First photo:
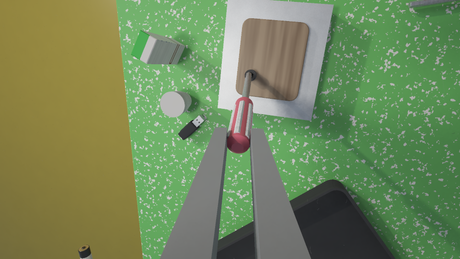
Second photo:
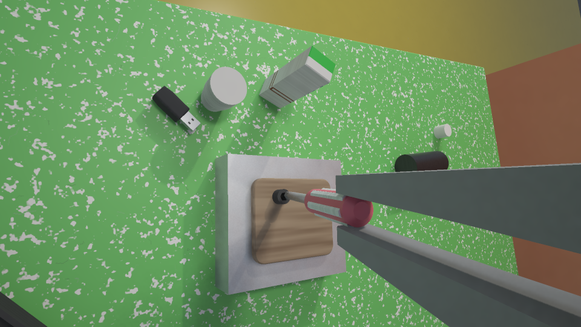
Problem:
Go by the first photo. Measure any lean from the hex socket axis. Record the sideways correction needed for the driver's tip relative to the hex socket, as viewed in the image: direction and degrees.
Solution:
Right, 3°
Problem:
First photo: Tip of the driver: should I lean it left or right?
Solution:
Right.
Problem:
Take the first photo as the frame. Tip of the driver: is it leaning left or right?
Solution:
Left.
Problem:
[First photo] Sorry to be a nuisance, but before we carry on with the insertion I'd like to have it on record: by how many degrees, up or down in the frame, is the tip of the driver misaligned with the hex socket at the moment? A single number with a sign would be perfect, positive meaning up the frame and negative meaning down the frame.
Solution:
+19°
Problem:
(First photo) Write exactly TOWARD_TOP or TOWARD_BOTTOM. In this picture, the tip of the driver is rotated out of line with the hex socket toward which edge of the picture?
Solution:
TOWARD_TOP
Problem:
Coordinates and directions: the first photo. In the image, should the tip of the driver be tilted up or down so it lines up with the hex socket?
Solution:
down
